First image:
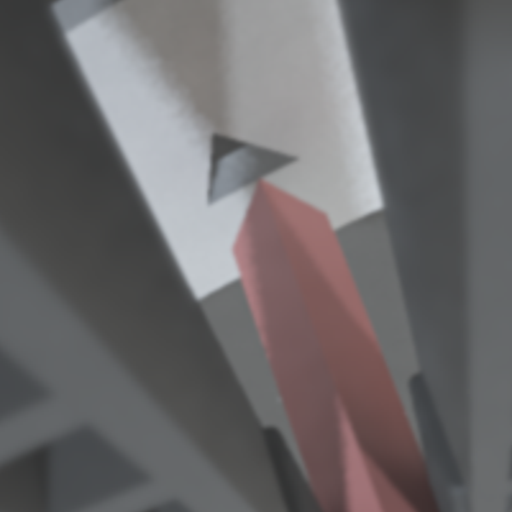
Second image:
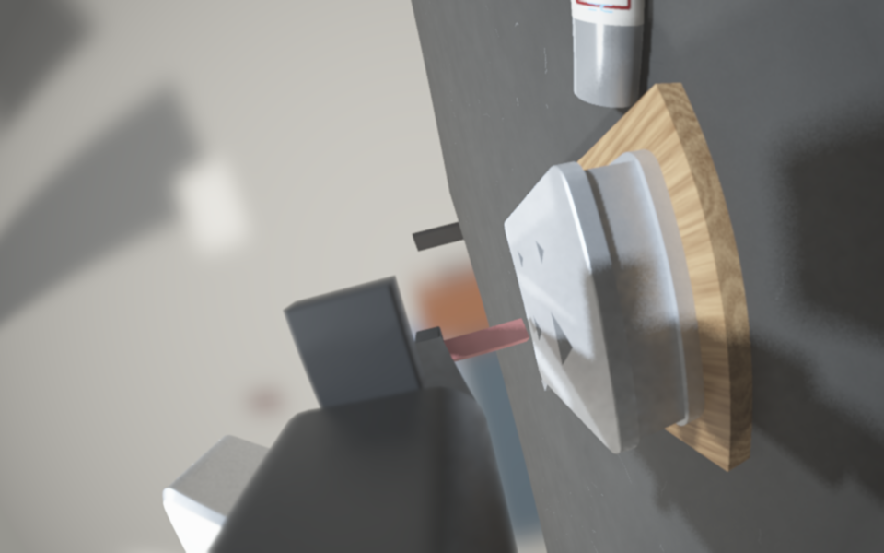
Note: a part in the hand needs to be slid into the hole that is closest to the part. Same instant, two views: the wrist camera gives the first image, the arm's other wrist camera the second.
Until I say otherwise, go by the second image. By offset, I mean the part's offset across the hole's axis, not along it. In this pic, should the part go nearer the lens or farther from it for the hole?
Nearer
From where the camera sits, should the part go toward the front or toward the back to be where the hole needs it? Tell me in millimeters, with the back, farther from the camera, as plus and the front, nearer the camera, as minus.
-5 mm
